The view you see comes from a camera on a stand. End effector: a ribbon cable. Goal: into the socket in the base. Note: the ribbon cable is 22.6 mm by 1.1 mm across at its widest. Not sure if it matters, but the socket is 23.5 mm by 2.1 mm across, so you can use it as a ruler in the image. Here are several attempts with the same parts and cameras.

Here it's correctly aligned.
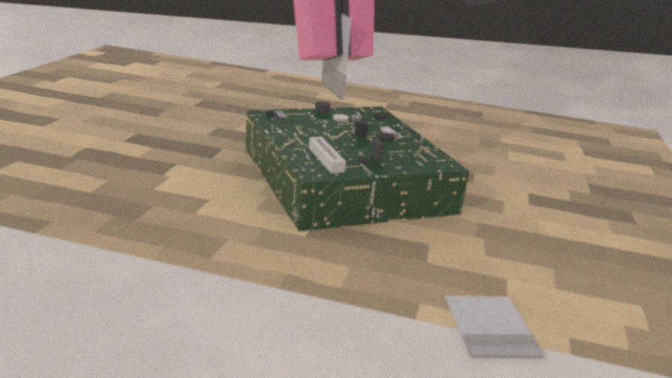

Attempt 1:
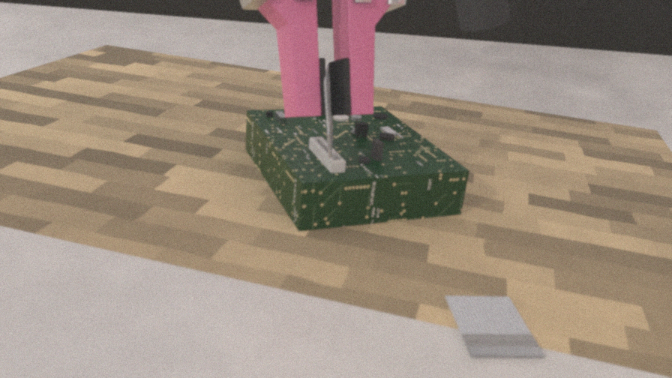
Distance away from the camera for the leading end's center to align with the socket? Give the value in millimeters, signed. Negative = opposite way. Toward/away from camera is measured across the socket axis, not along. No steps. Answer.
3.7

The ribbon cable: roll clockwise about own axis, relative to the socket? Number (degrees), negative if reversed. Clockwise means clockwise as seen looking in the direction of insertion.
23

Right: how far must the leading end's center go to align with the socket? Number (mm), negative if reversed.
-1.6

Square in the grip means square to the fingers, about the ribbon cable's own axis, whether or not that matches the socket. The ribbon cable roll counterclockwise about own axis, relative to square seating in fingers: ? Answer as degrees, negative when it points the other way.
-23

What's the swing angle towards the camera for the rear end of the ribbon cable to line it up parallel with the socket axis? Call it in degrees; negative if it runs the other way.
-2
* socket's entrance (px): (327, 148)
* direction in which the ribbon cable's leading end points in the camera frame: [0.05, 0.89, 0.45]

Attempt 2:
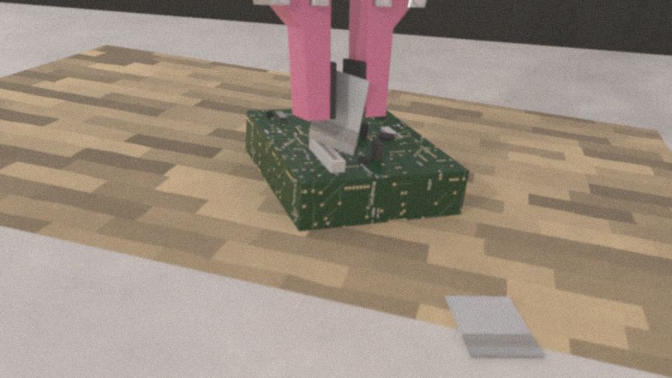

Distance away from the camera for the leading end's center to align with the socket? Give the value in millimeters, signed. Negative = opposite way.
1.4

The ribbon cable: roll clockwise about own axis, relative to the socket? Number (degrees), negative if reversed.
-34

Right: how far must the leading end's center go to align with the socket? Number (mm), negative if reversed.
-1.5

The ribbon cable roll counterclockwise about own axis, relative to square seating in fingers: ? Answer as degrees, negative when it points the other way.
32

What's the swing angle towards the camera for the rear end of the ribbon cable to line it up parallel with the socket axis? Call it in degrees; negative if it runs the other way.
2
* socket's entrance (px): (327, 148)
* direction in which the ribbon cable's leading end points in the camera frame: [-0.18, 0.91, 0.38]

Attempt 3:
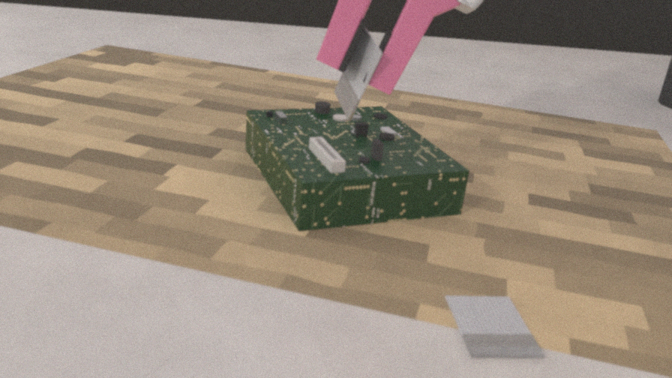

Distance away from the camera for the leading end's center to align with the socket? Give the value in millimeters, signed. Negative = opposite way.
-6.8

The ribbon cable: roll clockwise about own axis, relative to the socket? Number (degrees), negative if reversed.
3

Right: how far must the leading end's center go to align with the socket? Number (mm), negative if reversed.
-4.5

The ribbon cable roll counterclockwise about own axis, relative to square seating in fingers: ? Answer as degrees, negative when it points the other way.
27

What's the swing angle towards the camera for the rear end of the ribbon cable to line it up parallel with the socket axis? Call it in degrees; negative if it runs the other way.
-9
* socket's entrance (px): (327, 148)
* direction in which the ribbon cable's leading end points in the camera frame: [-0.39, 0.76, 0.52]

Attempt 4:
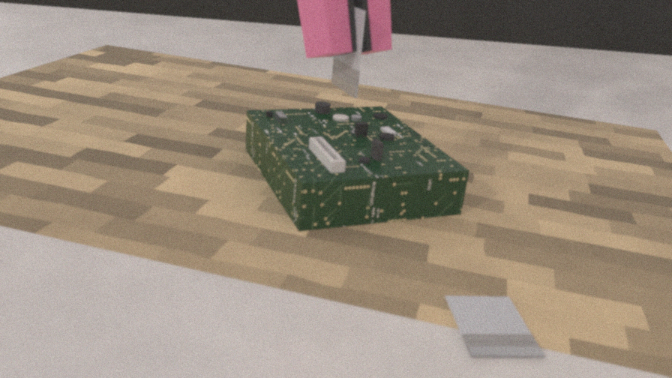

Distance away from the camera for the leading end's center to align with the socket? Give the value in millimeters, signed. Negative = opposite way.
11.1

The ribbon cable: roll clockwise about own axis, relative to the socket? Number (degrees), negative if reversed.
-1

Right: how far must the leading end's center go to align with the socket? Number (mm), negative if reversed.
-4.4

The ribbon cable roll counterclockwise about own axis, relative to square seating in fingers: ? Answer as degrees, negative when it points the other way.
-12

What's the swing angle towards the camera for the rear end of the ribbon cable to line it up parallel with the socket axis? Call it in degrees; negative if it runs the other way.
2
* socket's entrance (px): (327, 148)
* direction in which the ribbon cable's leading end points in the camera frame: [-0.09, 0.92, 0.39]

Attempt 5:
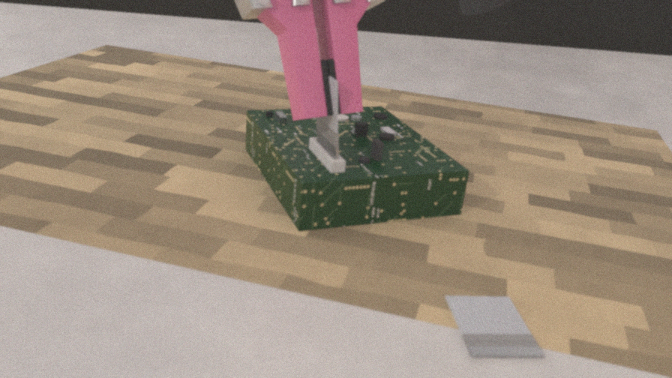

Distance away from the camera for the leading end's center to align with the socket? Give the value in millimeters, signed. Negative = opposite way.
0.1

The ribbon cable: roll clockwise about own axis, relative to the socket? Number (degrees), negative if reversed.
0

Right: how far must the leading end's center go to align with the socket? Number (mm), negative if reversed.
-0.1

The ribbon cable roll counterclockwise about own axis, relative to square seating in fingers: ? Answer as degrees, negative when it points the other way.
0

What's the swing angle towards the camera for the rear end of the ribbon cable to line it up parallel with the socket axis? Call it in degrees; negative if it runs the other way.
-1
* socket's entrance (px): (327, 148)
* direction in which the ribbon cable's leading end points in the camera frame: [0.00, 0.90, 0.43]

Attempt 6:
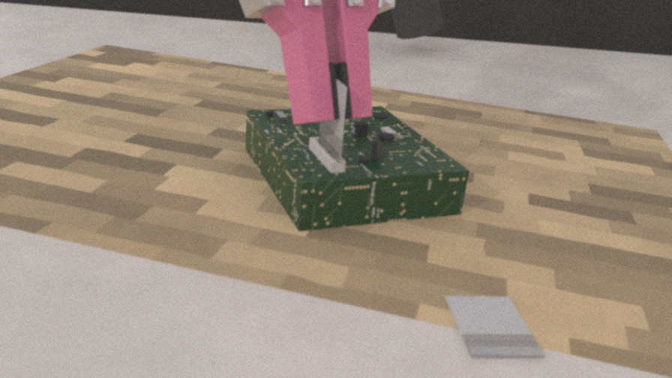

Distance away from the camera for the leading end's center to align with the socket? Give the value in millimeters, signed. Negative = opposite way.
4.8

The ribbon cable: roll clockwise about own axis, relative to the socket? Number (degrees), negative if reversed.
0

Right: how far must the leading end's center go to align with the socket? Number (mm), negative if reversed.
-1.1

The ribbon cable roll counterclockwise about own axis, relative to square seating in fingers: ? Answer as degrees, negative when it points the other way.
-9

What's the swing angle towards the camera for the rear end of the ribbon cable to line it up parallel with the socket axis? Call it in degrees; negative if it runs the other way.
-2
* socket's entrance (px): (327, 148)
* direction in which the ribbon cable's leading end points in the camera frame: [-0.07, 0.89, 0.45]

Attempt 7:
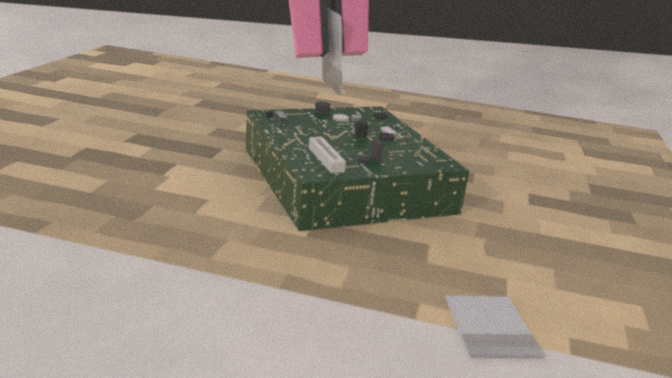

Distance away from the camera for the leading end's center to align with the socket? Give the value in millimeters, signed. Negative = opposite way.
-8.3

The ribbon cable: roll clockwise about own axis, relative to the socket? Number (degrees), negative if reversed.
3

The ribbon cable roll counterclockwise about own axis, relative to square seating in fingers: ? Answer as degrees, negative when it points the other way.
11

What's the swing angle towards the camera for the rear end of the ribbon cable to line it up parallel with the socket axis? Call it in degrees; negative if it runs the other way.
-2
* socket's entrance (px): (327, 148)
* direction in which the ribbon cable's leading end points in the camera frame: [0.01, 0.89, 0.45]
